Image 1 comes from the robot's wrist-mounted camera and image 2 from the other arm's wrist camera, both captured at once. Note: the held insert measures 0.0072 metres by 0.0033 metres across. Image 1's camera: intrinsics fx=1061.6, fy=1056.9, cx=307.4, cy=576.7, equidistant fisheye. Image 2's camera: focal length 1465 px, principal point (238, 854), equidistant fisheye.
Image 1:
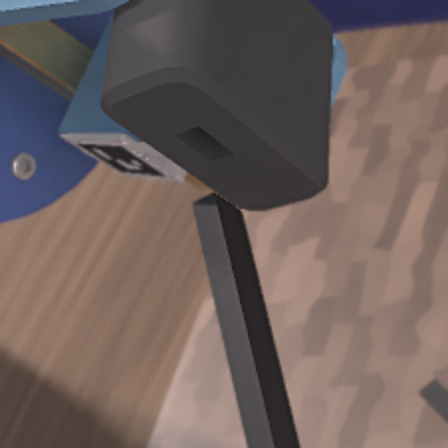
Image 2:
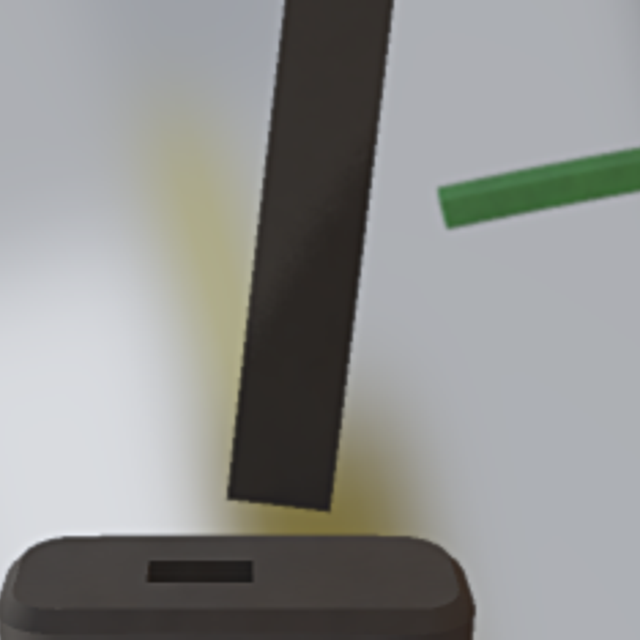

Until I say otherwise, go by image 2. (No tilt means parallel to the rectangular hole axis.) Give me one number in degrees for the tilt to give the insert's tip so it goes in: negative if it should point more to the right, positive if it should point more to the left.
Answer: -6°

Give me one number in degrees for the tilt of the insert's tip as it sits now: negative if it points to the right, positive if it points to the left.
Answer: +6°

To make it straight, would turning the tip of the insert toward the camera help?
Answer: No

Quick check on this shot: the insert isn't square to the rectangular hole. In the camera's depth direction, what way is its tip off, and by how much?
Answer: Toward the camera, 14°

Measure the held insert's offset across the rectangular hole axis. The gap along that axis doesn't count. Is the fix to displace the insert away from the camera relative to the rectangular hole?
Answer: Yes

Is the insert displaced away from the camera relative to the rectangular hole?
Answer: No

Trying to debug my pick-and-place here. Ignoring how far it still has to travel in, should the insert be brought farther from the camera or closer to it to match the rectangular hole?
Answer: Farther

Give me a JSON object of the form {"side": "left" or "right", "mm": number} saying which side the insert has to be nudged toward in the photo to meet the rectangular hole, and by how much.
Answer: {"side": "left", "mm": 5.6}

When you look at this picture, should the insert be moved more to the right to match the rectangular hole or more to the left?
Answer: left
